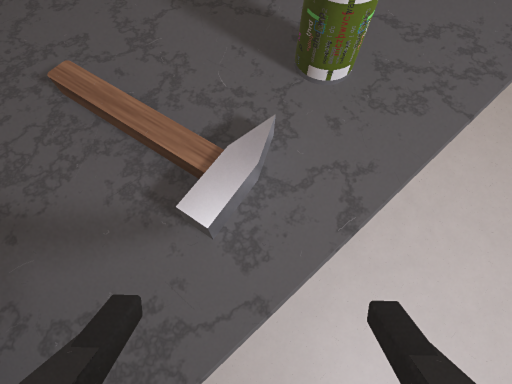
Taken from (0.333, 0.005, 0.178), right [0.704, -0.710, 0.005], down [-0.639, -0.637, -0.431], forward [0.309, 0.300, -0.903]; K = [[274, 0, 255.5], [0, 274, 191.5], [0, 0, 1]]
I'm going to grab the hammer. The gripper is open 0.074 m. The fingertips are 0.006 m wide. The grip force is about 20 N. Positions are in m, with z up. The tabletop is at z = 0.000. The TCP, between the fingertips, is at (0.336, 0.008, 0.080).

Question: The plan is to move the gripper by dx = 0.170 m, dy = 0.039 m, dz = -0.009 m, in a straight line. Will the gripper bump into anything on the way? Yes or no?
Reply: No

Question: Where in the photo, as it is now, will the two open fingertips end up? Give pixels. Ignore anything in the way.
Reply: (347, 36) and (472, 38)
